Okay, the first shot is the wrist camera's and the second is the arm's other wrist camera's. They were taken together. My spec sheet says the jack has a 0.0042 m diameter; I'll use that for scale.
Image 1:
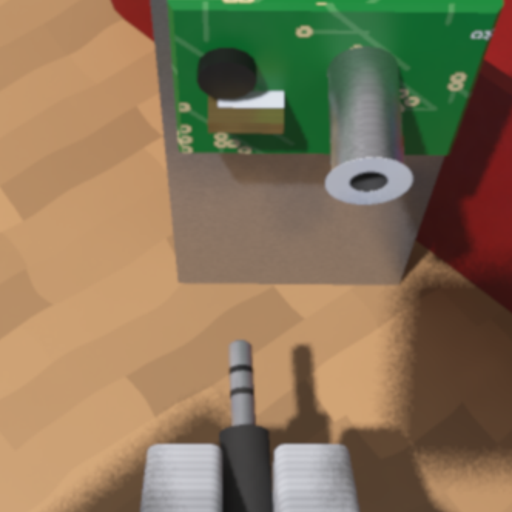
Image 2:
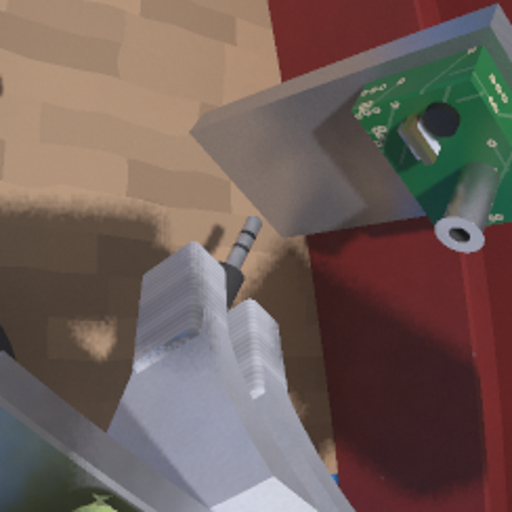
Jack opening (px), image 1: [368, 181]
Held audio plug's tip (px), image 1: [239, 343]
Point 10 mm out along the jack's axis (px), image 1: [372, 263]
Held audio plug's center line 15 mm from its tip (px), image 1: [244, 440]
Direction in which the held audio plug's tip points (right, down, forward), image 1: [-0.04, -0.90, 0.44]
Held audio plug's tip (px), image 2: [255, 219]
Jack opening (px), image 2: [459, 235]
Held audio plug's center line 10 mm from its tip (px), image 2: [236, 256]
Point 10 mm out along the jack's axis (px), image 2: [442, 278]
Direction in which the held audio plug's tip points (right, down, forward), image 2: [0.43, -0.73, 0.53]
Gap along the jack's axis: 0.13 cm
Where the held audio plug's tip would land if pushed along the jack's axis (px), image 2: [258, 215]
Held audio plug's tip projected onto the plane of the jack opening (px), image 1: [239, 335]
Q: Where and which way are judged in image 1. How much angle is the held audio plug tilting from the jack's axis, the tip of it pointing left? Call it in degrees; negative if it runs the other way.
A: 3
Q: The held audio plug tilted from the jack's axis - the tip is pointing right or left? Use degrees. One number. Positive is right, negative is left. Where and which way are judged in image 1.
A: -3
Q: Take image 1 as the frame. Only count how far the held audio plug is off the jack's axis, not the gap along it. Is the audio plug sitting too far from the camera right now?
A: Yes
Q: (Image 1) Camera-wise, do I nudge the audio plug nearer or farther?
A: nearer
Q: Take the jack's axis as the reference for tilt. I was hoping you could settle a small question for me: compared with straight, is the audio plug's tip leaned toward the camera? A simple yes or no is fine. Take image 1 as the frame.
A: No
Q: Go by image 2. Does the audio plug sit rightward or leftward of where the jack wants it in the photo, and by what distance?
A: Leftward, 36.6 mm
